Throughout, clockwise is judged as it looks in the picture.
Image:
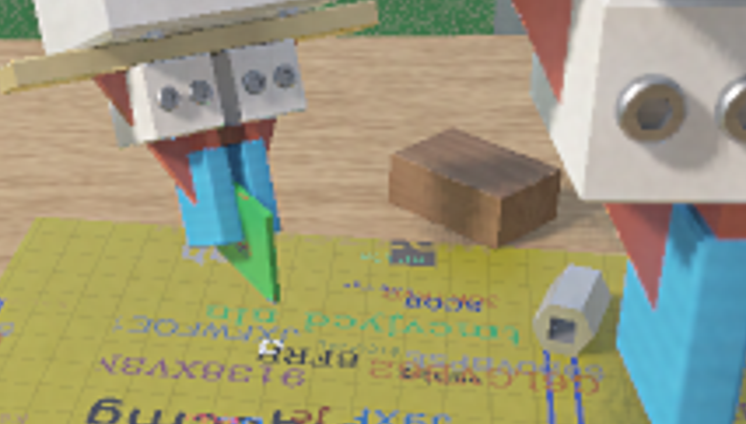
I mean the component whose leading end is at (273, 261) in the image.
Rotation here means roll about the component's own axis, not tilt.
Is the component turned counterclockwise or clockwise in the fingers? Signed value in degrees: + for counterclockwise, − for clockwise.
6

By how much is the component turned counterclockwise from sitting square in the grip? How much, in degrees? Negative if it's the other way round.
6
